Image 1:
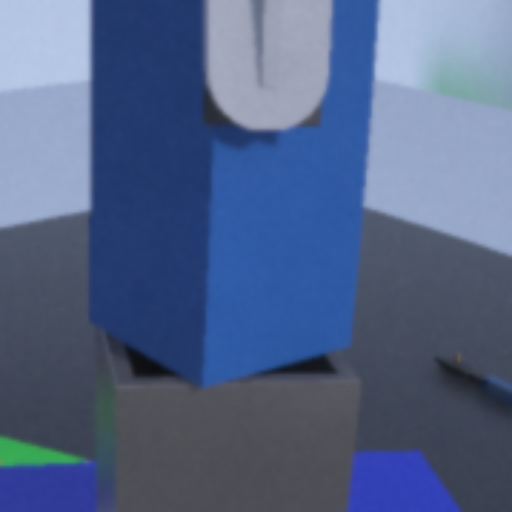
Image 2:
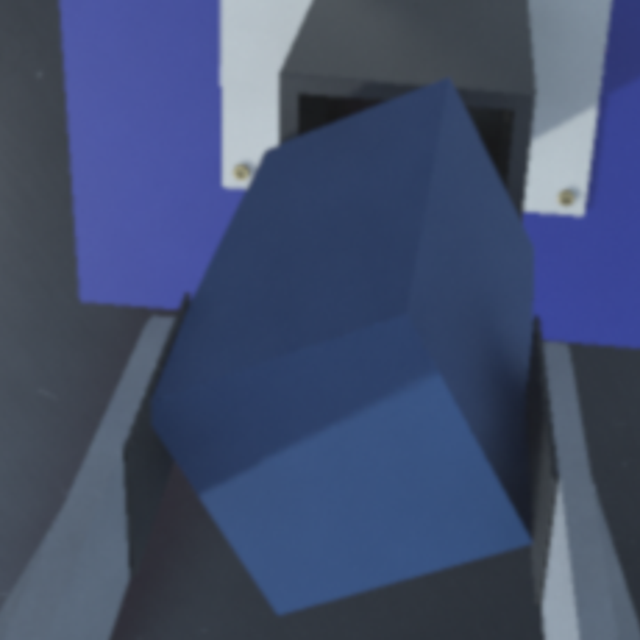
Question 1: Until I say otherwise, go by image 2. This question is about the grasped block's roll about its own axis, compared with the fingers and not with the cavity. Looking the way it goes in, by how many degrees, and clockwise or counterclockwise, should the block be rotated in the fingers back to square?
It should be rotated 29° clockwise back to square.
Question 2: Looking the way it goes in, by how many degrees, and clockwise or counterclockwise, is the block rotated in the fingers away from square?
It's rotated 29° counterclockwise away from square.
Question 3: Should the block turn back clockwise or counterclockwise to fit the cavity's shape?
clockwise
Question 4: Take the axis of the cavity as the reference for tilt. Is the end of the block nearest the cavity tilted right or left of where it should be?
right
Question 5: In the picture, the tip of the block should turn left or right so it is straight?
left
